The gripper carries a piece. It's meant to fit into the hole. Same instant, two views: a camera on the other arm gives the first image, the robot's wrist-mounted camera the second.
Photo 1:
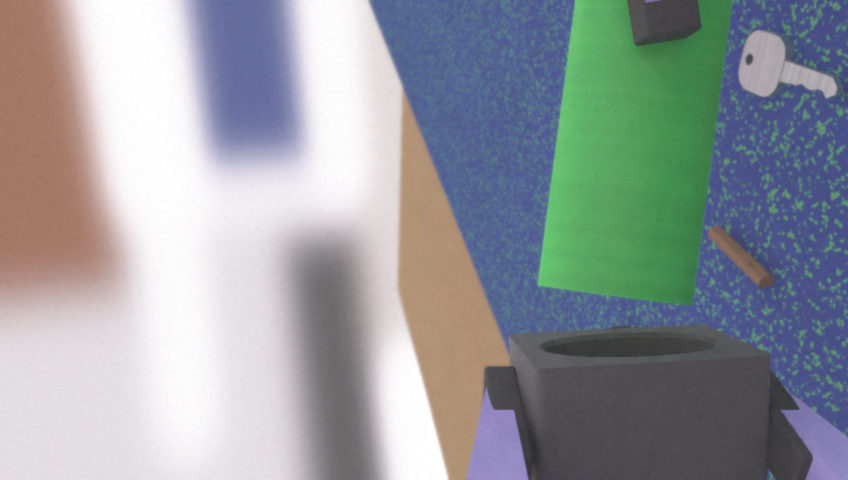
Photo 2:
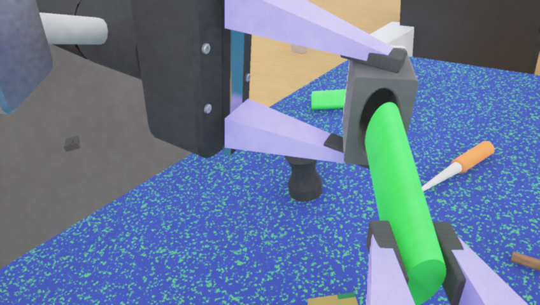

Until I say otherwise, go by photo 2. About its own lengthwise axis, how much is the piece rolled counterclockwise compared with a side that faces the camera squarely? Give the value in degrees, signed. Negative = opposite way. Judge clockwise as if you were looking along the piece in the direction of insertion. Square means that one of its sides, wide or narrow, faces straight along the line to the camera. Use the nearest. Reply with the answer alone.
-20
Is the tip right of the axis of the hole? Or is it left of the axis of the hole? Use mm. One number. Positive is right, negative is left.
+1.0
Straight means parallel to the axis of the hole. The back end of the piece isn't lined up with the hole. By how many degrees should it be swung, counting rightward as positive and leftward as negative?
-3°
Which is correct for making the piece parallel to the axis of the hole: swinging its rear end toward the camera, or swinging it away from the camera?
Toward
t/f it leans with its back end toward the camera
false
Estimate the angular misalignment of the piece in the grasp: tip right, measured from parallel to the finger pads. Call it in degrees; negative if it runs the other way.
-1
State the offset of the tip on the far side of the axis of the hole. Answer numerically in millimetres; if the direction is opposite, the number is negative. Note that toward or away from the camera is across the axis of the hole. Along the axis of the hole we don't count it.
-2.9
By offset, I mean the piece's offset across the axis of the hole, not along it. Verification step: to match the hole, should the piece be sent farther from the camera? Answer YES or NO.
YES
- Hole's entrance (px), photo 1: (629, 343)
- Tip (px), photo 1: (615, 295)
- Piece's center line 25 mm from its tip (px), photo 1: (631, 175)
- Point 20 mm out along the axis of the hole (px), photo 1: (630, 248)
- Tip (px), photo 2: (382, 132)
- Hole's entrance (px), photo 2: (378, 125)
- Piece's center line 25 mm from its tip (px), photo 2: (392, 176)
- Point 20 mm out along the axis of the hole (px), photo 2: (382, 151)
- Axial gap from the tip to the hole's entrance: 10.4 mm
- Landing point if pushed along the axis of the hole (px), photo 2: (379, 119)
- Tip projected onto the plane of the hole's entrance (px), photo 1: (615, 344)
